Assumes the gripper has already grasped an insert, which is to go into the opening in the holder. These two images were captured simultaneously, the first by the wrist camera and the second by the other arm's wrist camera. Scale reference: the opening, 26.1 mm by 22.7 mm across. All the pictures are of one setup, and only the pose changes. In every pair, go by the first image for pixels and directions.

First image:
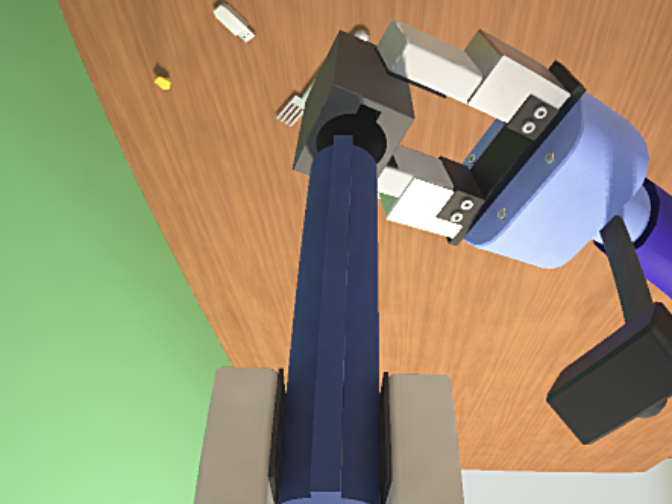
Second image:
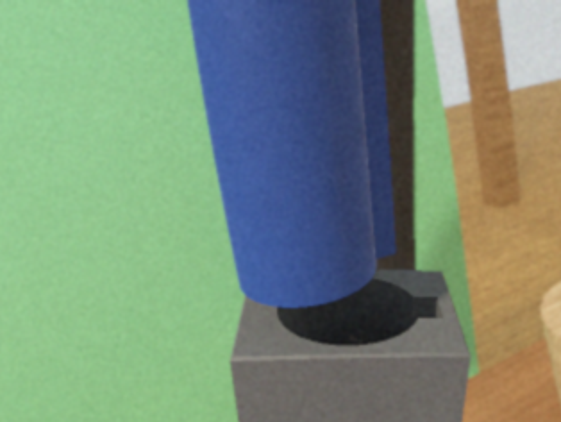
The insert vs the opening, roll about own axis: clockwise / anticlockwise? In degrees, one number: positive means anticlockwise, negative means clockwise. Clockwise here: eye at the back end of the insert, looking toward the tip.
24
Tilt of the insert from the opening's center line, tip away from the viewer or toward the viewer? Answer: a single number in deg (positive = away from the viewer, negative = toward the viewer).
-6
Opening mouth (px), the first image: [351, 144]
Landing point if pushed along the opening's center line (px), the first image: [344, 159]
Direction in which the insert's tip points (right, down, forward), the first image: [0.00, -0.85, 0.53]

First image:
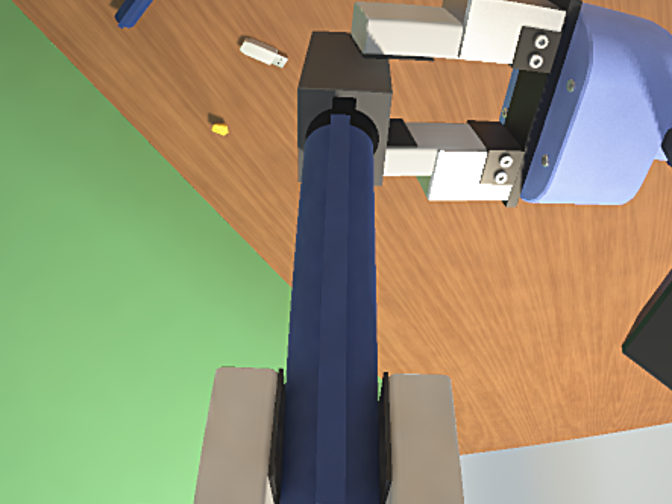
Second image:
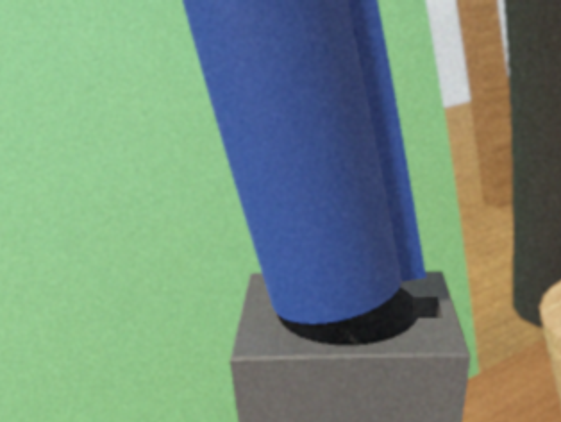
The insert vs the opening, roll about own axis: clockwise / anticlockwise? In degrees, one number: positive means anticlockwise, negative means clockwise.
0
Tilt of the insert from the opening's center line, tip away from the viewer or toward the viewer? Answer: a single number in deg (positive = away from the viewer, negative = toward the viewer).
-12
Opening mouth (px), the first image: [342, 139]
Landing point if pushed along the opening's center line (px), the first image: [339, 144]
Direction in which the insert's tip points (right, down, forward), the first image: [-0.01, -0.90, 0.44]

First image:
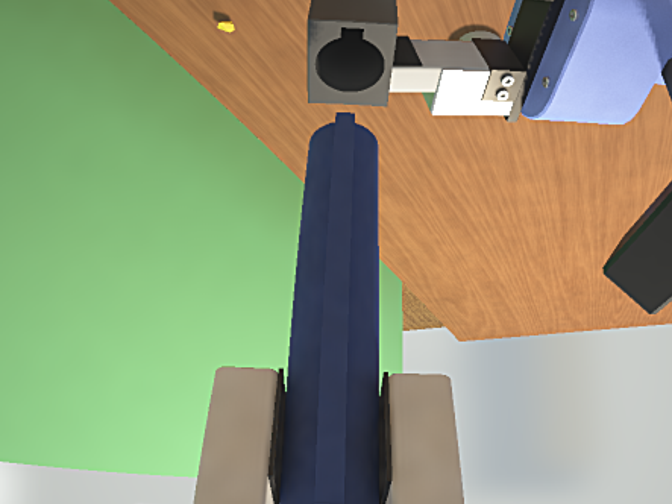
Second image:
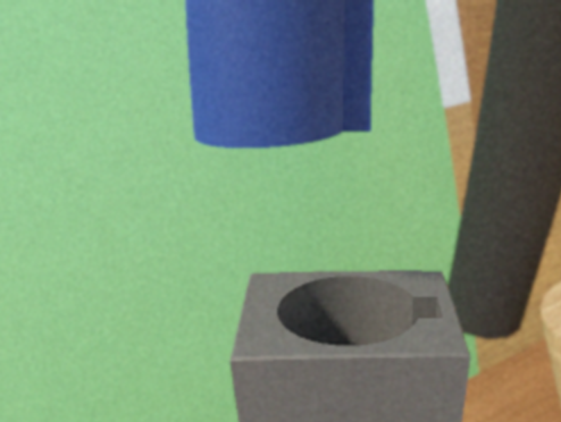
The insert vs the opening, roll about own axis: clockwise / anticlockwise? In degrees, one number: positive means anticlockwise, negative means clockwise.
0
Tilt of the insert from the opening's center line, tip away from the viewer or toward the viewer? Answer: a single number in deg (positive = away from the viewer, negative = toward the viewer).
0
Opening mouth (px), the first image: [349, 65]
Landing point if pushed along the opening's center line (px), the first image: [346, 91]
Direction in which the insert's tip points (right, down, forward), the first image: [0.00, -0.90, 0.43]

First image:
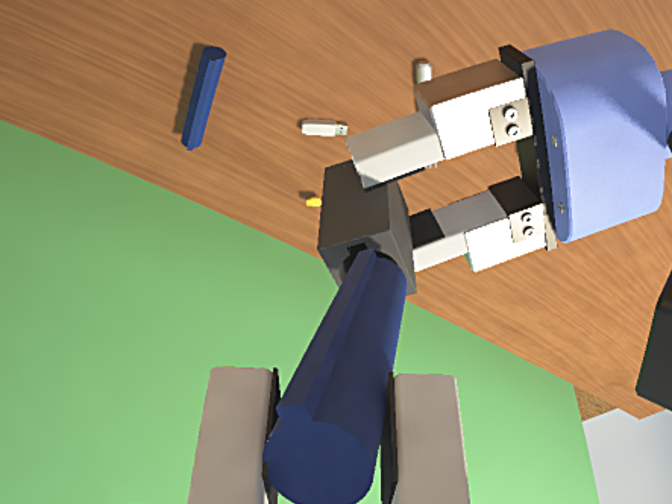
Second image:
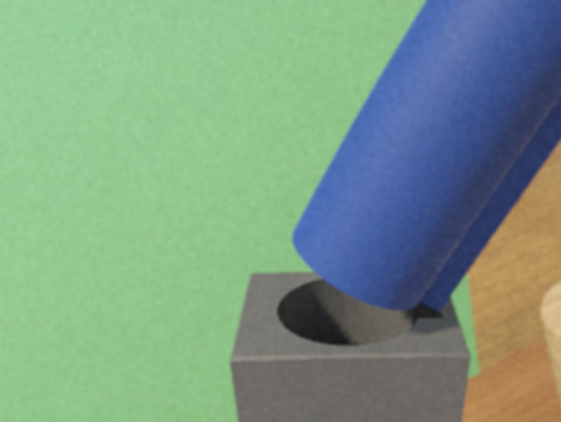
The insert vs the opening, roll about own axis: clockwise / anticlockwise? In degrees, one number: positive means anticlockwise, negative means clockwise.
-1
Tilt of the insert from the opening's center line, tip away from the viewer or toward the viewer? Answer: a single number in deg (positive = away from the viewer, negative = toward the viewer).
27
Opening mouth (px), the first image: [369, 272]
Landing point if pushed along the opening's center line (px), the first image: [377, 268]
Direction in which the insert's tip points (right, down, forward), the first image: [0.12, -0.43, 0.90]

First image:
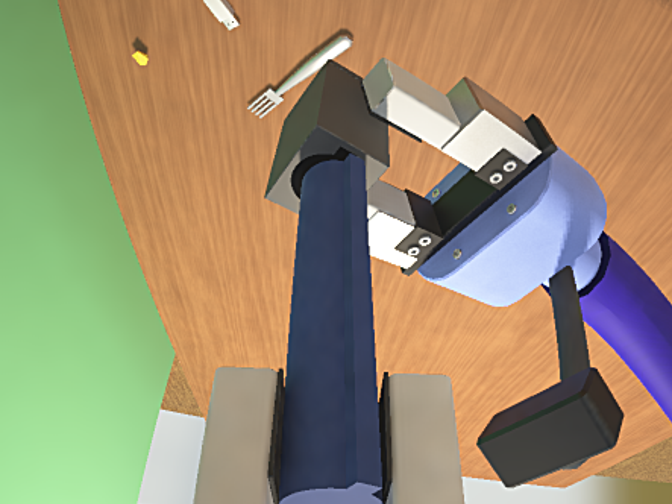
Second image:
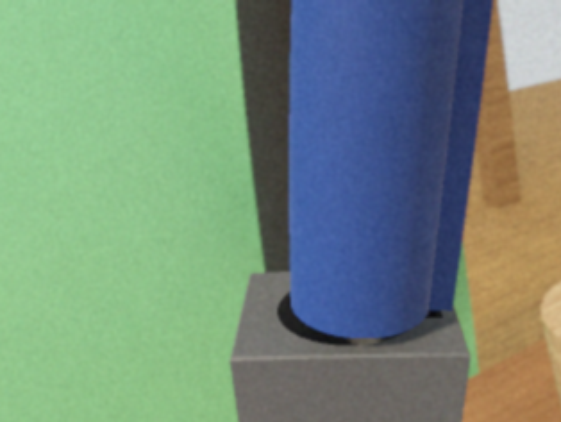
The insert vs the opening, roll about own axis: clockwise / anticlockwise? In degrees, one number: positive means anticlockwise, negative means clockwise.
1
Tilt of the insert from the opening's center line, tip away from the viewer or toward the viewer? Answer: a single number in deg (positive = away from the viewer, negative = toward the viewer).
1
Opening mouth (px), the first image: [324, 182]
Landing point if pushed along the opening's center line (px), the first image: [334, 182]
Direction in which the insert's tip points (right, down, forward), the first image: [-0.04, -0.80, 0.60]
